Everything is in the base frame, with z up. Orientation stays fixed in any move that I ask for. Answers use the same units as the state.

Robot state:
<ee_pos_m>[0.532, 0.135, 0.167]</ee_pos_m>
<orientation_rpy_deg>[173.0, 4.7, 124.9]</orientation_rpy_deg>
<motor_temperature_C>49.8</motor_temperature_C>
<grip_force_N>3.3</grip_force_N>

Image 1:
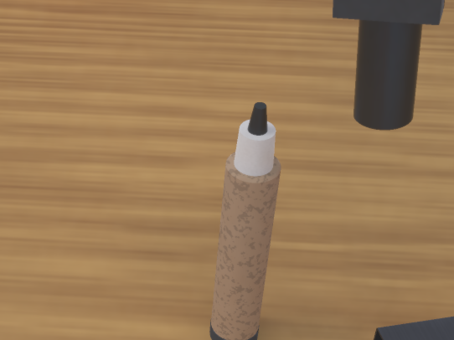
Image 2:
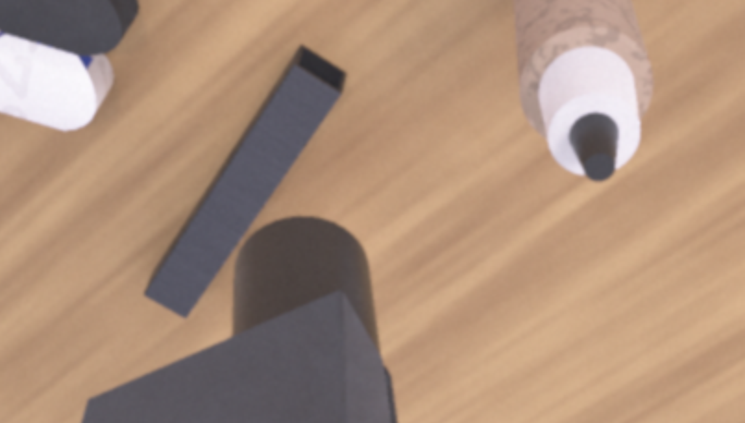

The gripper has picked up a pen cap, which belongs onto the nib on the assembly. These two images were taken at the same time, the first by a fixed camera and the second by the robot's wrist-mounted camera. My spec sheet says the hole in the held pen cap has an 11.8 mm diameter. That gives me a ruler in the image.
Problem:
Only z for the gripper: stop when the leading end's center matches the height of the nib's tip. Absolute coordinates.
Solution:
[0.532, 0.135, 0.159]
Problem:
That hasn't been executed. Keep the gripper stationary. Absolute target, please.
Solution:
[0.532, 0.135, 0.167]
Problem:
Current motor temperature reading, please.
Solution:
49.8 C
